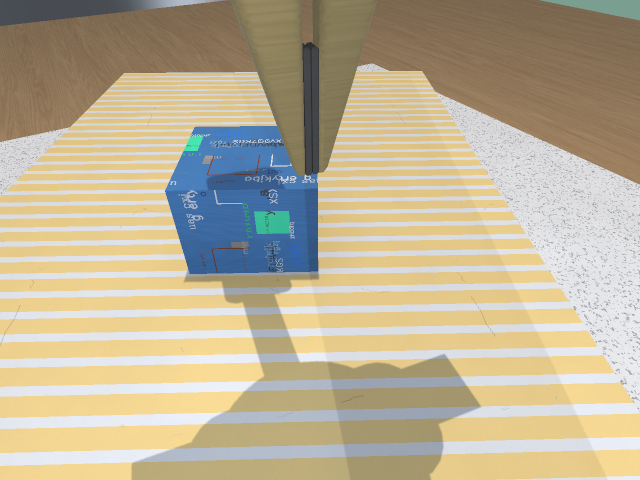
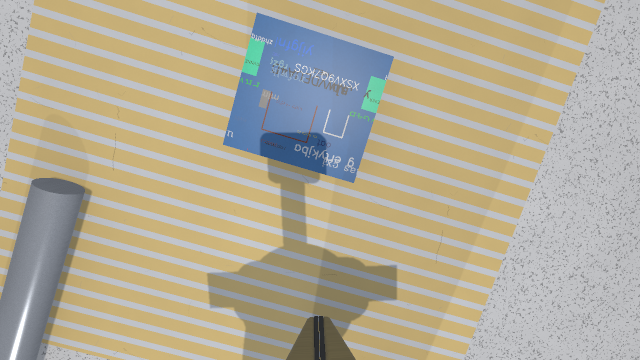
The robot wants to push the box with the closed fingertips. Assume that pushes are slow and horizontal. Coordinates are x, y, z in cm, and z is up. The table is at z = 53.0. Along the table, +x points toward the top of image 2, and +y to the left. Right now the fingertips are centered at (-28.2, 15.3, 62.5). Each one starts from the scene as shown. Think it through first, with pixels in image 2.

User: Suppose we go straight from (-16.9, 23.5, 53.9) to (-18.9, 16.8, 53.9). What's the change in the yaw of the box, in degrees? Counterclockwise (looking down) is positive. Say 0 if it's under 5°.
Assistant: Center of mass: (307, 104)
Path: (178, 68) to (290, 102)
Looking along the push, its line passes 0.1 cm right of the center of mass.
That leaves almost no lever to turn it.
Answer: 0

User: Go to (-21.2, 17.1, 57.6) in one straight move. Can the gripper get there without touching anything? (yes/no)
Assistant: Path of the gripper's tip: (318, 320) to (281, 144)
Height above the table: 9.5 cm to 4.6 cm
After 7.5 cm, a finger hits the box at (288, 160).
Answer: no

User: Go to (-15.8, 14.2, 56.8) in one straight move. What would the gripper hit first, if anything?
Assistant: Path of the gripper's tip: (318, 320) to (336, 38)
Height above the table: 9.5 cm to 3.8 cm
After 10.0 cm, a finger hits the box at (333, 97).
Answer: The box
